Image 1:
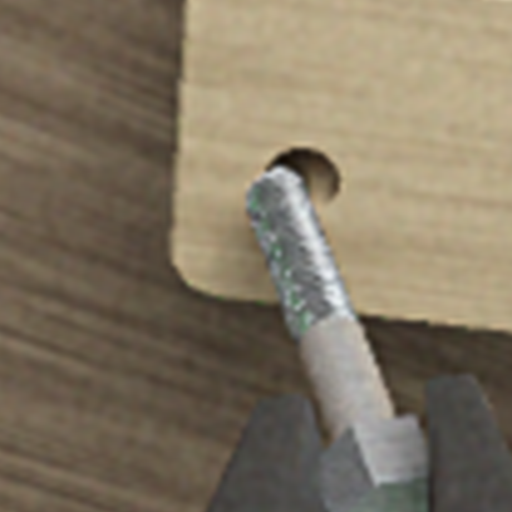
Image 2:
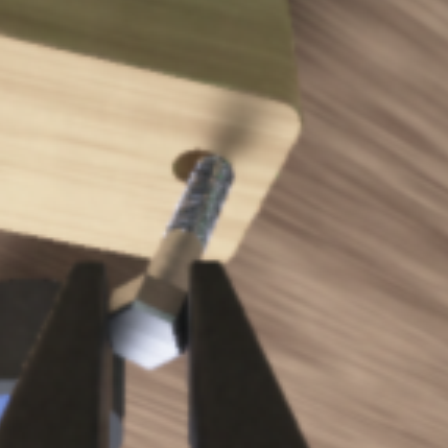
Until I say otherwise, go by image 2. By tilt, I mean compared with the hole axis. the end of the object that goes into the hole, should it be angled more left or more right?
left
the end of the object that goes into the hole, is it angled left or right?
right
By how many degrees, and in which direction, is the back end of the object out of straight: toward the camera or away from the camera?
13°, toward the camera
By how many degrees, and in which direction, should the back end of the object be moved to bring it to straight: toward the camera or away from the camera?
13°, away from the camera
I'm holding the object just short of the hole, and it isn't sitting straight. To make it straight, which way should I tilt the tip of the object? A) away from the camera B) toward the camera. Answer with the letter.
B
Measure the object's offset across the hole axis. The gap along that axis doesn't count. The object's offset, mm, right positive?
2.3 mm
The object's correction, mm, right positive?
-2.3 mm
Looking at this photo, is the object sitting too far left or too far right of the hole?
It's sitting too far right.
